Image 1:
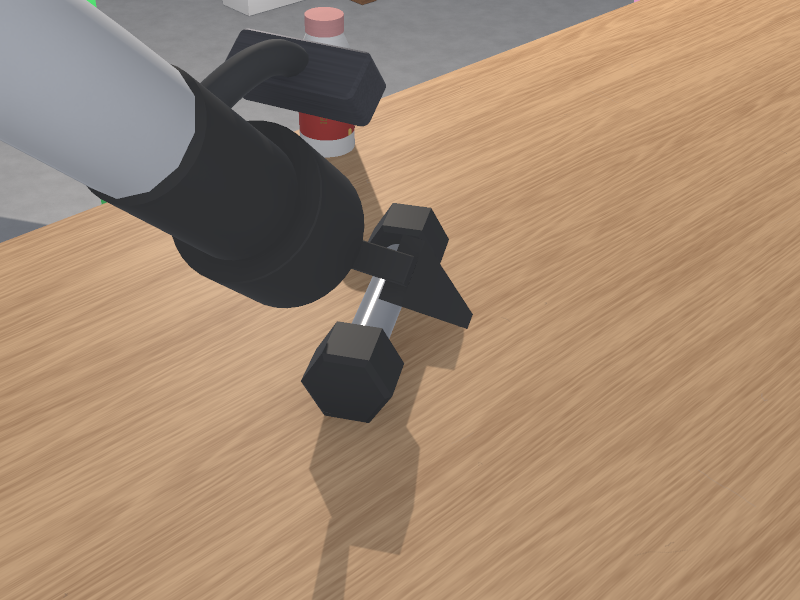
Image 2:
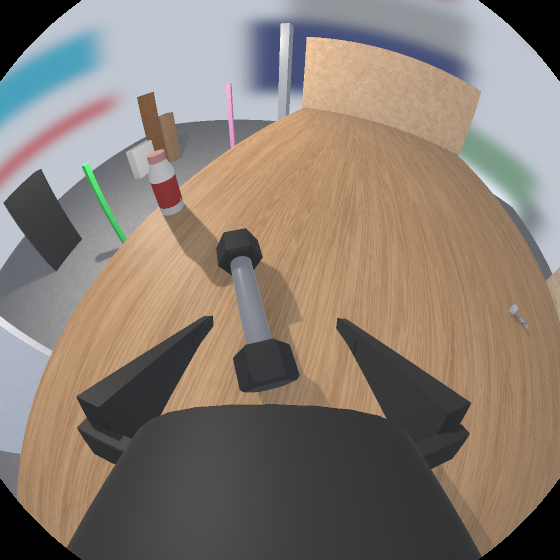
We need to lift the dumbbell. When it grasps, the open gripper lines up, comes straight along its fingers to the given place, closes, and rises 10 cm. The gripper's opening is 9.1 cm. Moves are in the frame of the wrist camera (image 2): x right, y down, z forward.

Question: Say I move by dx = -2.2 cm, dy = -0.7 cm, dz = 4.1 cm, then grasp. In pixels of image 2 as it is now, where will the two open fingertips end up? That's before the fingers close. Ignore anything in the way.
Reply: [204, 304] and [301, 307]

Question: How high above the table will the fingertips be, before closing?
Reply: 3.4 cm

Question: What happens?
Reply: It slips out of the fingers as they lift.

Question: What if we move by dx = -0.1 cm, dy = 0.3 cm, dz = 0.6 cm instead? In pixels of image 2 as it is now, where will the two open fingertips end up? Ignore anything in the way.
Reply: [214, 322] and [332, 324]

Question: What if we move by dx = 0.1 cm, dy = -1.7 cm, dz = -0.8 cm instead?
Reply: [211, 299] and [342, 301]
